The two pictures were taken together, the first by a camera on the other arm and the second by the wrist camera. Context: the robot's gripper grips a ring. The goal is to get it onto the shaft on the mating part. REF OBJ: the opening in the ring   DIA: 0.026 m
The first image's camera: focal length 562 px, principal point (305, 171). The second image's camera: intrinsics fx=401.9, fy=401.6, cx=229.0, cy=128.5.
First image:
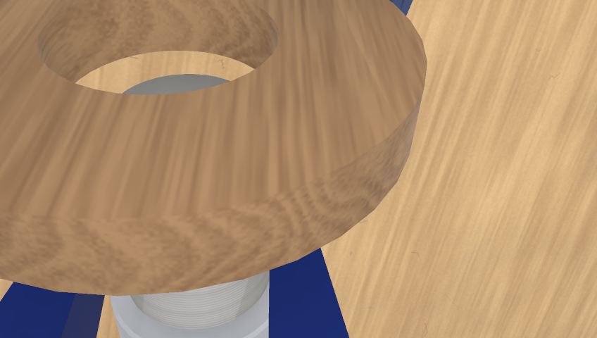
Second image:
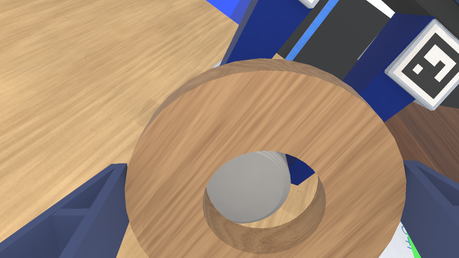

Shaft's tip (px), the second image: (242, 187)
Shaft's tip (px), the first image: (184, 112)
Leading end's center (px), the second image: (261, 182)
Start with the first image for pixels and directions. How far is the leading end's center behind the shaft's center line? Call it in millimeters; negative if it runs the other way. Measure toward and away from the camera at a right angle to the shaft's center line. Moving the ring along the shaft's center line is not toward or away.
-7
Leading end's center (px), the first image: (171, 101)
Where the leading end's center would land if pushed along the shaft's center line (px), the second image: (260, 169)
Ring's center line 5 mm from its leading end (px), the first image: (166, 65)
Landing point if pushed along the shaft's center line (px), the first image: (175, 142)
